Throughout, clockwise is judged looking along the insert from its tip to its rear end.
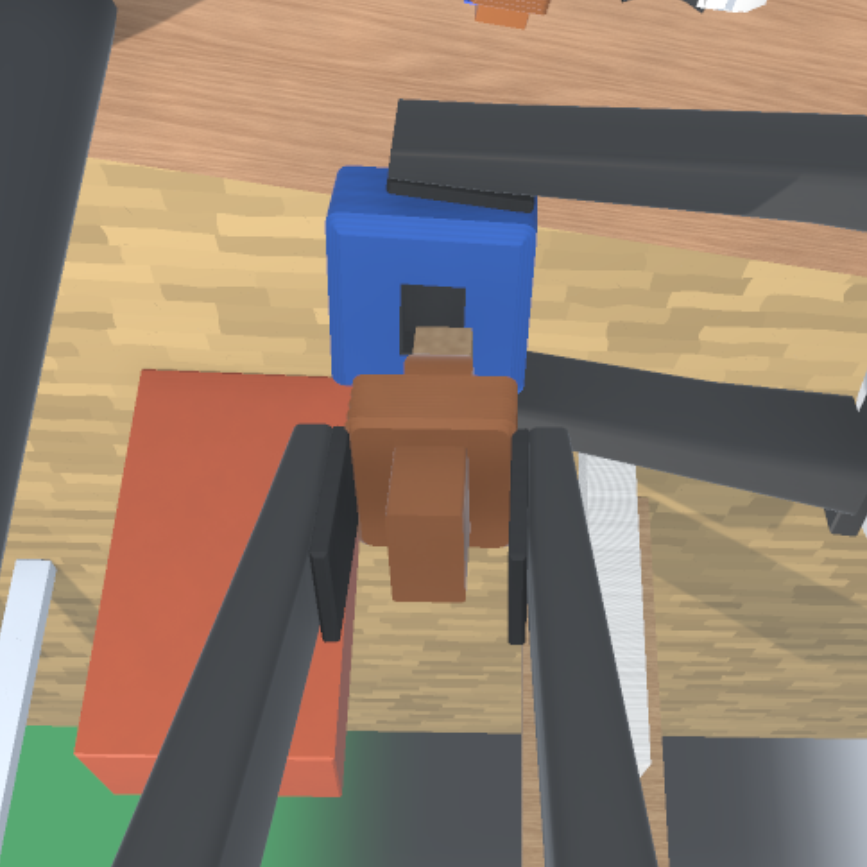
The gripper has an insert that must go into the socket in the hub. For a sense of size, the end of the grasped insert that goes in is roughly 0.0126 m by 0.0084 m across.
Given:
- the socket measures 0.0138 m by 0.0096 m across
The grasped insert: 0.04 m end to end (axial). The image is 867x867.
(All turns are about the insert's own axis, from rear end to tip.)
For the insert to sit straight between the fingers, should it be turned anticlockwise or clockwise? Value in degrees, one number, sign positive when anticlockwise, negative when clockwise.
0
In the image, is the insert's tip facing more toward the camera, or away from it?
away
